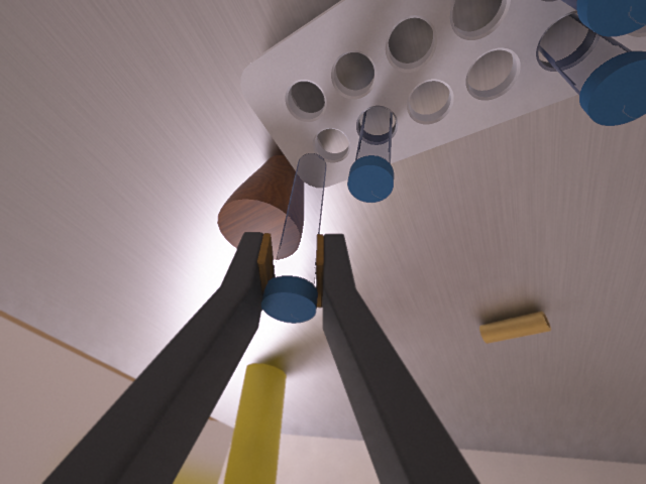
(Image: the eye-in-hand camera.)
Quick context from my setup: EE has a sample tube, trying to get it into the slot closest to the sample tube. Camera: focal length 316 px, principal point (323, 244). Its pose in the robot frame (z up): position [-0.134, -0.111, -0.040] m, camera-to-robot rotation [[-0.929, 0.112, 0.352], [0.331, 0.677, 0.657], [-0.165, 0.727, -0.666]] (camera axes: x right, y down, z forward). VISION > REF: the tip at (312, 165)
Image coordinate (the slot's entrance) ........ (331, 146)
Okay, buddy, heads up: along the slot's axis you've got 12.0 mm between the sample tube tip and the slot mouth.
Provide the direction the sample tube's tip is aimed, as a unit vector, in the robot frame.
[0.11, 0.00, -0.99]
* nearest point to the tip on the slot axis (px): (327, 159)
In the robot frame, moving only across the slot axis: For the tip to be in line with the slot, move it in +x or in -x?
-x
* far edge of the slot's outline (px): (326, 160)
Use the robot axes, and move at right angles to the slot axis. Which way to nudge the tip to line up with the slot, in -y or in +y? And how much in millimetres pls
-y, 1.0 mm
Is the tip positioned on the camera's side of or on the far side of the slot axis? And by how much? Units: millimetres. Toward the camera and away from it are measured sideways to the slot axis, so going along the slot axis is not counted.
far side, 5.4 mm
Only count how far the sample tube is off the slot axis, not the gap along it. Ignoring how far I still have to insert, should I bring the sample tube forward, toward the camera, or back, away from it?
I should bring it forward.
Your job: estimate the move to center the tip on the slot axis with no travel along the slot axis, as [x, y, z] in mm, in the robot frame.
[-7.9, -1.0, 0.0]
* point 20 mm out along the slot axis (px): (324, 169)
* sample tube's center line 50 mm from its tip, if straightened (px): (286, 242)
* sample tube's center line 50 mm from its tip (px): (300, 240)
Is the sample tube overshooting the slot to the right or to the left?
left
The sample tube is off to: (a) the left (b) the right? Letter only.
a
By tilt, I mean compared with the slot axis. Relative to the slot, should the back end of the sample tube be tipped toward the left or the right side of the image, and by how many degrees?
Toward the left side, 5 degrees
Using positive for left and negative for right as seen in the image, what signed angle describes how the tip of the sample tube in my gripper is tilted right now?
5°
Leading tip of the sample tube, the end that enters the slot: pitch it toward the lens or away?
Toward the lens
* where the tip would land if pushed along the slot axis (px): (316, 151)
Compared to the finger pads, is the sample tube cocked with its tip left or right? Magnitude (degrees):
right, 4 deg
